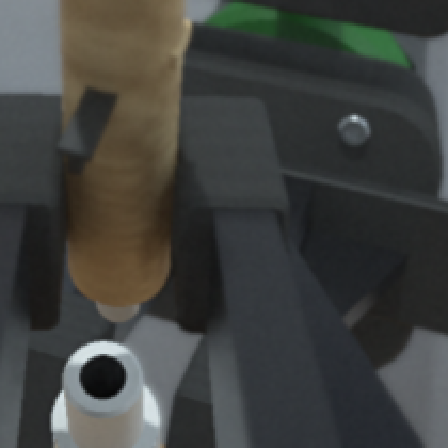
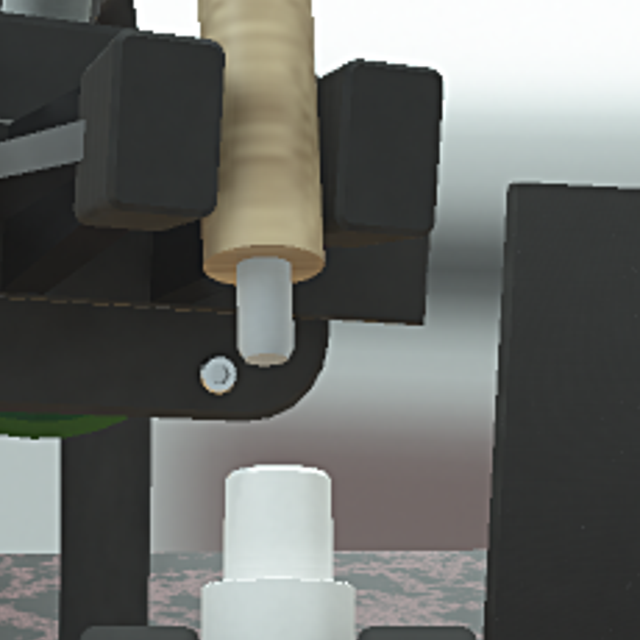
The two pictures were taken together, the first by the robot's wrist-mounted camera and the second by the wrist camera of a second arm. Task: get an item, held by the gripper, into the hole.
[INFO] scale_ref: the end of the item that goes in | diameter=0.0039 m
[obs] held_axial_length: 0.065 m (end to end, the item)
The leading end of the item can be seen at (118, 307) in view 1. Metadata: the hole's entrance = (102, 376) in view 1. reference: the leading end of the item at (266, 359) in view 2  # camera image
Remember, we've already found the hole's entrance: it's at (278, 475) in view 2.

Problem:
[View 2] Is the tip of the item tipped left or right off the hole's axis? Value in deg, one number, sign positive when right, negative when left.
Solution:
+2

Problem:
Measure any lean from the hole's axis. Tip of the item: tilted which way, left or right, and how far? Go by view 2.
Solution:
2° to the right

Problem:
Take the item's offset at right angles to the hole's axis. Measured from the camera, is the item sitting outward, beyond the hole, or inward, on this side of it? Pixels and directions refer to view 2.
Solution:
Inward

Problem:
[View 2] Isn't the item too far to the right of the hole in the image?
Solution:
No

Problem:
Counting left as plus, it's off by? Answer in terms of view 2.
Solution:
0.8 mm

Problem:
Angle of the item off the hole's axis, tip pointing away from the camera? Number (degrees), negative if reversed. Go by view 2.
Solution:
0
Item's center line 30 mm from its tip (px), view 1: (121, 70)
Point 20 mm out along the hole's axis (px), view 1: (94, 245)
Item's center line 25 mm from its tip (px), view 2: (256, 35)
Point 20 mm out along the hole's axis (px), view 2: (278, 210)
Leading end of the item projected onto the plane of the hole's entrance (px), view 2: (266, 467)
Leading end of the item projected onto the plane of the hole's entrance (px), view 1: (120, 353)
